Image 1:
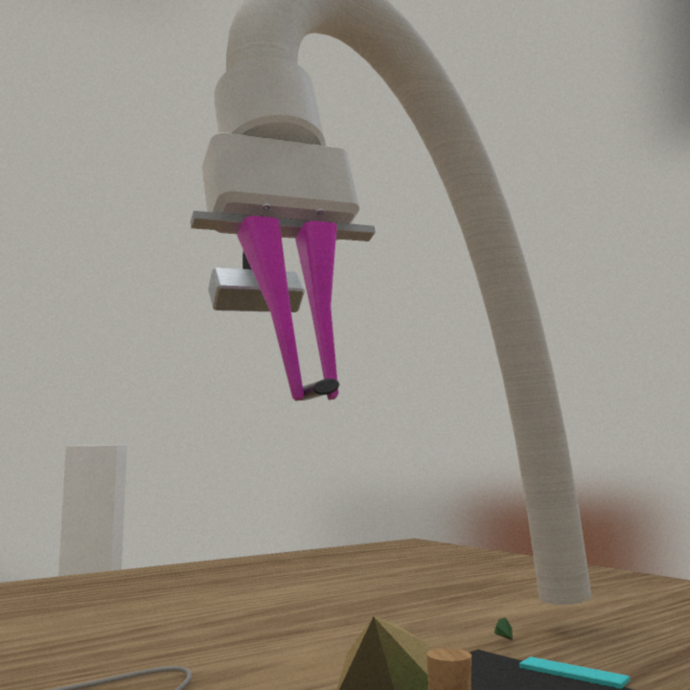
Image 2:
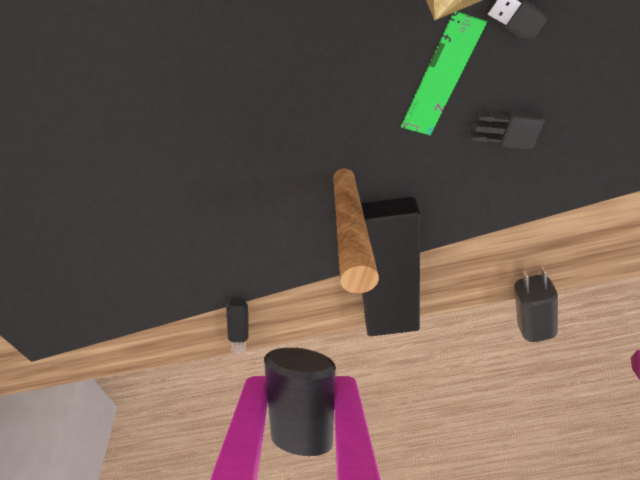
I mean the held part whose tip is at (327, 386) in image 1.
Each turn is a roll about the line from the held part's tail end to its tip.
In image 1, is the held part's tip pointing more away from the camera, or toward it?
toward

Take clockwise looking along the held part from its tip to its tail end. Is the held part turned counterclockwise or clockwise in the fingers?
counterclockwise

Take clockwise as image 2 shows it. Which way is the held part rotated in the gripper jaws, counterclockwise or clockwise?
clockwise

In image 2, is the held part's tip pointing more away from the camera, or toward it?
away
